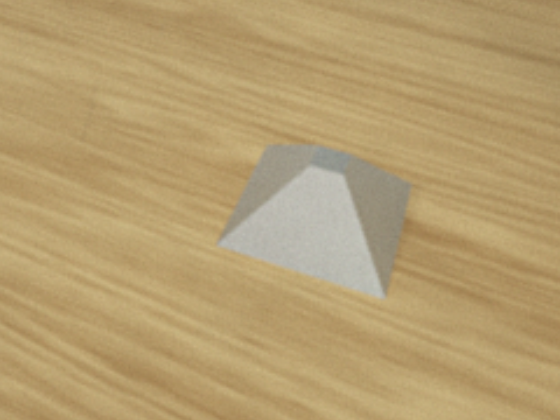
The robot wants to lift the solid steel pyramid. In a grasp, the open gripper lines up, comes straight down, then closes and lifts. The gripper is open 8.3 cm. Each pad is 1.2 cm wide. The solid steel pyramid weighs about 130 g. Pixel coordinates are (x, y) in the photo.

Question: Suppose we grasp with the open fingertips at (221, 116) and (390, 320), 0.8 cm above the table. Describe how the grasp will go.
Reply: It slips out of the fingers as they lift.
